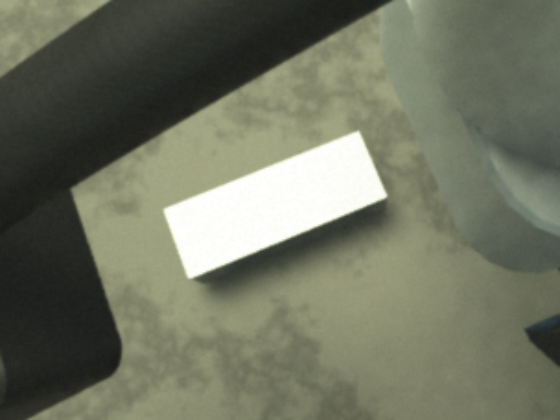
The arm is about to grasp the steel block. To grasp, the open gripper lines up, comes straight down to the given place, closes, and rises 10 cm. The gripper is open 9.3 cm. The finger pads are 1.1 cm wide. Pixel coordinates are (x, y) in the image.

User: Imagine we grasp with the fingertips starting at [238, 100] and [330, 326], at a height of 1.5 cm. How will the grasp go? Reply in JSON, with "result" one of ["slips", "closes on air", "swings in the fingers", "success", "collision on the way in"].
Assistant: {"result": "success"}
